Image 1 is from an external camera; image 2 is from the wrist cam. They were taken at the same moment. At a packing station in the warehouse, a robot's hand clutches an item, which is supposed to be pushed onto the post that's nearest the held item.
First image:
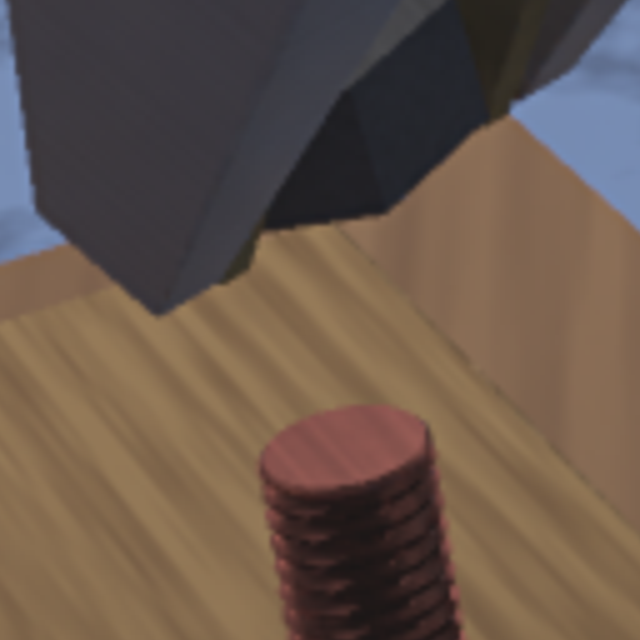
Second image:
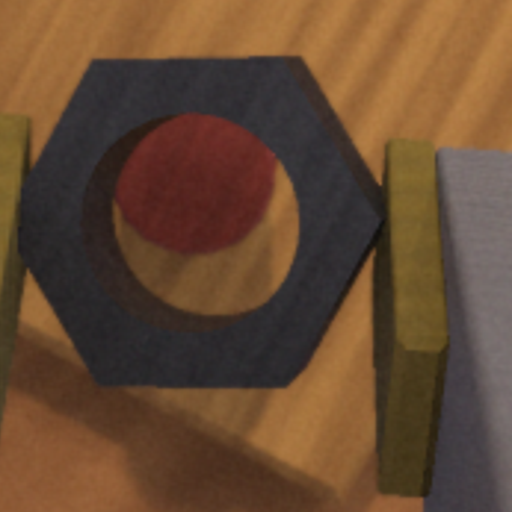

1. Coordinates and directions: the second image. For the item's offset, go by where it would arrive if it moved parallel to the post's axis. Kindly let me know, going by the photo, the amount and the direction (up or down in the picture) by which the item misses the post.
Down, 1 mm
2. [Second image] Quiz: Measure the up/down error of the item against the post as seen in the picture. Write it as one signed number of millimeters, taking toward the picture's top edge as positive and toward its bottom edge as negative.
-1 mm
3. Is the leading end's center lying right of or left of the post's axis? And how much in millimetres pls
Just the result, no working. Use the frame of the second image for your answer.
right, 1 mm
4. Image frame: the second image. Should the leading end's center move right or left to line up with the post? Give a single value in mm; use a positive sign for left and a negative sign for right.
1
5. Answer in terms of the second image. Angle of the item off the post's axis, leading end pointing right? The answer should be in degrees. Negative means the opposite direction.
9
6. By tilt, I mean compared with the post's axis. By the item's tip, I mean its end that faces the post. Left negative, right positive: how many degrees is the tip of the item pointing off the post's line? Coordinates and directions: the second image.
9°
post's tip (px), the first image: [344, 445]
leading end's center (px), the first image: [325, 146]
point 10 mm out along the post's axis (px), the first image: [318, 289]
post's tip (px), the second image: [193, 173]
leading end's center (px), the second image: [215, 212]
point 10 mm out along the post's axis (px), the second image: [191, 183]
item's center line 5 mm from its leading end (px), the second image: [200, 218]
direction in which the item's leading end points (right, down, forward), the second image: [0.15, -0.05, 0.99]
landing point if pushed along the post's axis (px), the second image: [215, 190]
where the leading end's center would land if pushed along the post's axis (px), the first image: [373, 438]
